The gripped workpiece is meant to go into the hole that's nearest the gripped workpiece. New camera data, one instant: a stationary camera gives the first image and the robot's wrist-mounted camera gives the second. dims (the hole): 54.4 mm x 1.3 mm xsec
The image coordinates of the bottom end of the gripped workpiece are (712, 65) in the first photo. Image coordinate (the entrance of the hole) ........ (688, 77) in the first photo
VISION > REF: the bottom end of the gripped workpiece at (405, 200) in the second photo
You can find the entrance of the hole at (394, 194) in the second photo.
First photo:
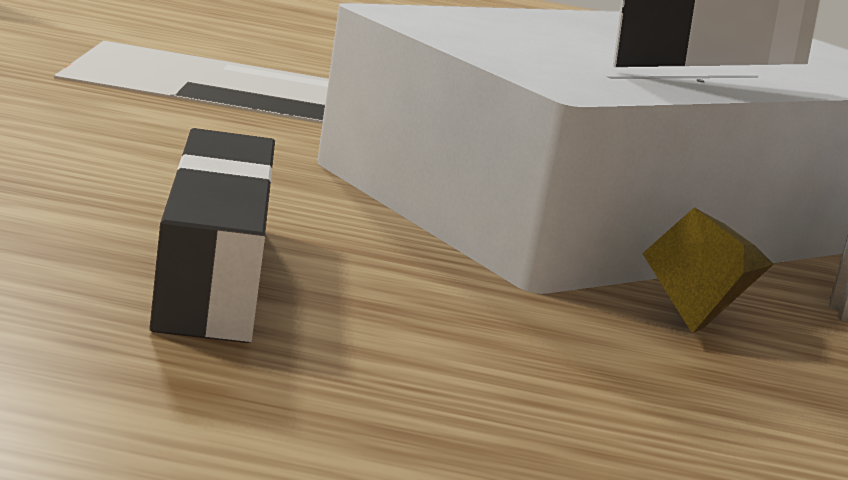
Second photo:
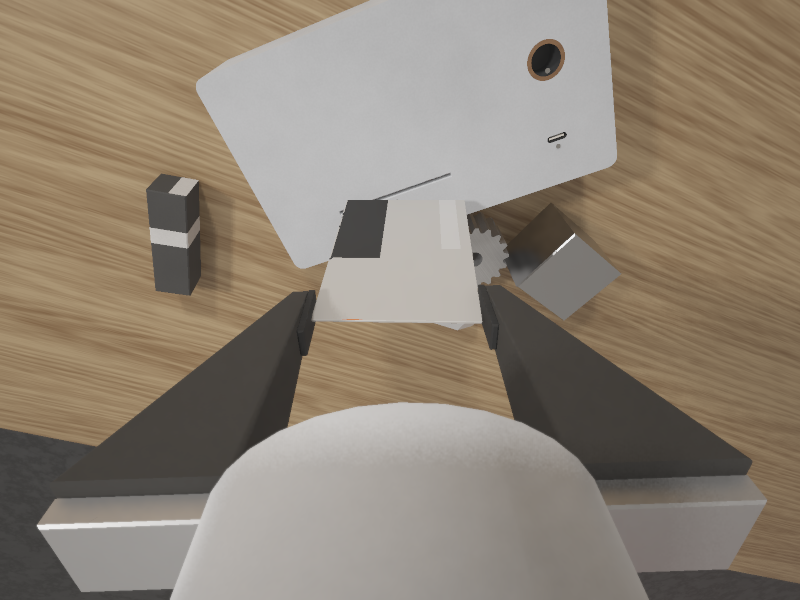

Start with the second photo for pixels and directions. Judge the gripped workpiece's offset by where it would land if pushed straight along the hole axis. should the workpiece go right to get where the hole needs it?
no

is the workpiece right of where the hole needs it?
yes

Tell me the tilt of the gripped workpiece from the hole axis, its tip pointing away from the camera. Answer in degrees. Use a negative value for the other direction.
-1.3

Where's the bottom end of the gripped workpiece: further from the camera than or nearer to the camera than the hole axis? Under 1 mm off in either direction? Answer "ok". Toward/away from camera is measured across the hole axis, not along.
further

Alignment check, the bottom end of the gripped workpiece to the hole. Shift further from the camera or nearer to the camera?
nearer

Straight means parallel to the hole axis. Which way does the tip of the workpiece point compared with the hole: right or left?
Right

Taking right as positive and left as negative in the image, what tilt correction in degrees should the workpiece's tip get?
-5.8°

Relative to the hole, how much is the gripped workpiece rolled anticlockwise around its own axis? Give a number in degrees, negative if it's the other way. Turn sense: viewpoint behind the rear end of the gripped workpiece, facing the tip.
-17.9

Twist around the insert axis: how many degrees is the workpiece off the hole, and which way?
17.9°, clockwise
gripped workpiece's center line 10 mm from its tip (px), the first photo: (718, 26)
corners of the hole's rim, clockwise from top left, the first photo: (611, 77), (756, 75), (759, 77), (615, 78)
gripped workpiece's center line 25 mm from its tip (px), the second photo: (403, 227)
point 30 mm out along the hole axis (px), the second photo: (397, 223)
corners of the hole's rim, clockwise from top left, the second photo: (341, 211), (448, 174), (449, 176), (342, 213)
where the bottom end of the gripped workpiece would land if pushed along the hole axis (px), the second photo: (404, 197)
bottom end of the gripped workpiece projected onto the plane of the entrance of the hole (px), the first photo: (708, 80)

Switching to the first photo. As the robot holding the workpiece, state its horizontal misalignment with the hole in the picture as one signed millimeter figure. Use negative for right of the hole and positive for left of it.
-5.0 mm

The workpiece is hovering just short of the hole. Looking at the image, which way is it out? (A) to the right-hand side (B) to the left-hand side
A

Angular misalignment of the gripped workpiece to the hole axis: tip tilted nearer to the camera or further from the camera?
further

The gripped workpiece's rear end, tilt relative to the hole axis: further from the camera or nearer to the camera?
nearer
